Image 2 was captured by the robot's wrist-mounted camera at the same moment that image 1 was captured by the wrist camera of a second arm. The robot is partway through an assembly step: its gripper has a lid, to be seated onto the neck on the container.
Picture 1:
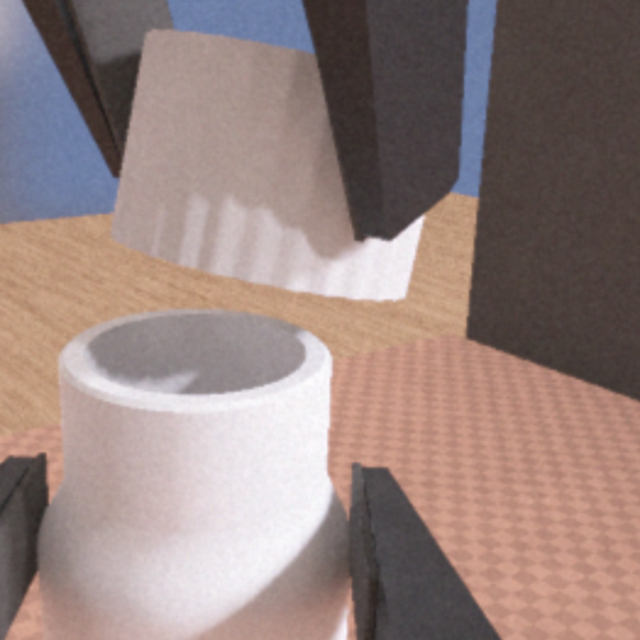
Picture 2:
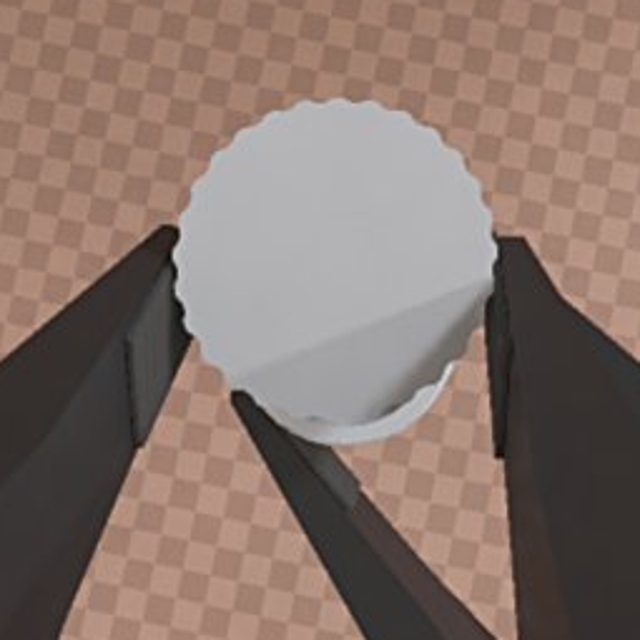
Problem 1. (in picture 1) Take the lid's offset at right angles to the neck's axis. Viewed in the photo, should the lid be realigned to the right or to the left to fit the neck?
Left
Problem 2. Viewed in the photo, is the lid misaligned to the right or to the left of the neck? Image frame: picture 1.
Right
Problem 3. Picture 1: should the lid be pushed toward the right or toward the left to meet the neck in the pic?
toward the left
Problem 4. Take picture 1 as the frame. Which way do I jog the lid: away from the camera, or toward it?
toward
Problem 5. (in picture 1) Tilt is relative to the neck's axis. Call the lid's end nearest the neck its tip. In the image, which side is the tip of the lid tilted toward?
Left
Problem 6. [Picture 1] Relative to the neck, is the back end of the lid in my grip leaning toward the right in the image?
Yes
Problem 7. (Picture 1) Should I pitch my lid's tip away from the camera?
Yes.
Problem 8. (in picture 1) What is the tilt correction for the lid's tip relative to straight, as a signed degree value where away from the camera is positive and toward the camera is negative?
+8.8°
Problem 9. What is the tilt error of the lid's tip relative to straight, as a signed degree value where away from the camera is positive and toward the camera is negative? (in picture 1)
-8.8°
